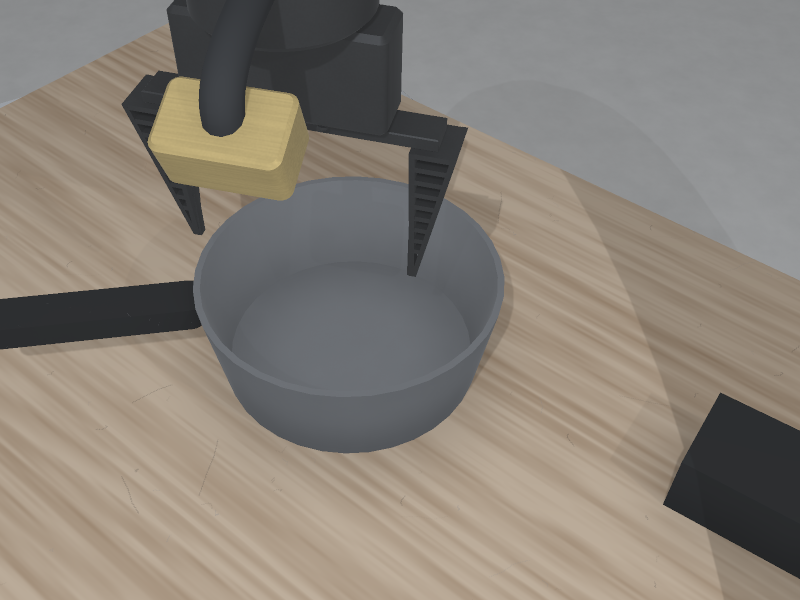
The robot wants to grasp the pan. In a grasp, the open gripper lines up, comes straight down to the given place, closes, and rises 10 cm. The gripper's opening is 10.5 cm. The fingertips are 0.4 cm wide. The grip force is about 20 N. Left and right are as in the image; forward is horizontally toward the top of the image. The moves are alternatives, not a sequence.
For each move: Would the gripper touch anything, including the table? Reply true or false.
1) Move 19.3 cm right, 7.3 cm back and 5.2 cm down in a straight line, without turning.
true
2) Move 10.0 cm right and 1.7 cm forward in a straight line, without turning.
false
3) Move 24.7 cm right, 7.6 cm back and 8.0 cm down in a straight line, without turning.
true
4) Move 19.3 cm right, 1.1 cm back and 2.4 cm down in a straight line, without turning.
false
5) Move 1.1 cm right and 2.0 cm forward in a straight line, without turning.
false
